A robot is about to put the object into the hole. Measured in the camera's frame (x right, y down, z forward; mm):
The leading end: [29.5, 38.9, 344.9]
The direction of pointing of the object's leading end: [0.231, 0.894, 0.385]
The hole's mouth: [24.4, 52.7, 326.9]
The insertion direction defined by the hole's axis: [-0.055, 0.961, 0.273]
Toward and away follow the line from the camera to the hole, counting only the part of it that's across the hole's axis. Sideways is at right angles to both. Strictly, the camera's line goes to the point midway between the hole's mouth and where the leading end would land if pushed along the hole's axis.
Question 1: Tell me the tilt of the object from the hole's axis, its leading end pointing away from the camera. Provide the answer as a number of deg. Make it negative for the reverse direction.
+9.4

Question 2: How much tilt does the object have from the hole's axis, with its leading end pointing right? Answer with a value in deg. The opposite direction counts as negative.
+15.6

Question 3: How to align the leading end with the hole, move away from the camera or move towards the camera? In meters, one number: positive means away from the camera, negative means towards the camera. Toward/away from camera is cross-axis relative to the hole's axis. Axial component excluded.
-0.022

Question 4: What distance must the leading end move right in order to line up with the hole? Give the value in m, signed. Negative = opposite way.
-0.002
